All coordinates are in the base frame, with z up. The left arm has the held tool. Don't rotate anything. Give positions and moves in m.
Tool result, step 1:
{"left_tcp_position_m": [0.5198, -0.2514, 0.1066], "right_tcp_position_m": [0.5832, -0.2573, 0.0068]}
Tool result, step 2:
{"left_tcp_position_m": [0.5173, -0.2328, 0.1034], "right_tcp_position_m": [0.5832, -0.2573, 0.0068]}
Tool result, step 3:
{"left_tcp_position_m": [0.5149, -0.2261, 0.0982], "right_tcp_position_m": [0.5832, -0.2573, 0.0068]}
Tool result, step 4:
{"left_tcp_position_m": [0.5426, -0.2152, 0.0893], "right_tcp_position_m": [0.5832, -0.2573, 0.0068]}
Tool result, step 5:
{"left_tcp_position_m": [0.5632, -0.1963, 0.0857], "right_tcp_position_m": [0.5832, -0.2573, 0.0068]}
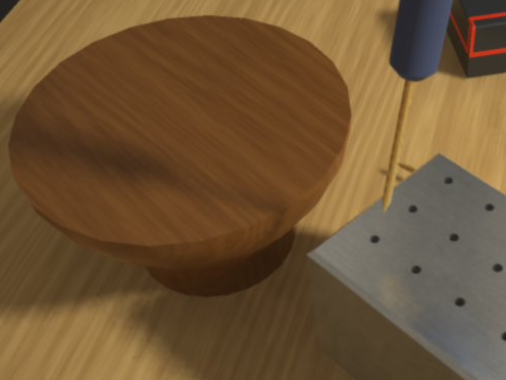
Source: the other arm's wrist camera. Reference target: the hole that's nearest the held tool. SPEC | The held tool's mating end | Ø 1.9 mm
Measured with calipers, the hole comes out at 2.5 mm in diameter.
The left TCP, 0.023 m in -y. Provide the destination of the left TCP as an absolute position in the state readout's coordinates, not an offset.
[0.5632, -0.2193, 0.0857]
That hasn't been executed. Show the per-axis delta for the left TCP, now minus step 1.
[0.0434, 0.0551, -0.0209]
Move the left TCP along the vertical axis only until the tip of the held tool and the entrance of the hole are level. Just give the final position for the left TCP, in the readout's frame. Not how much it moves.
[0.5632, -0.1963, 0.0744]
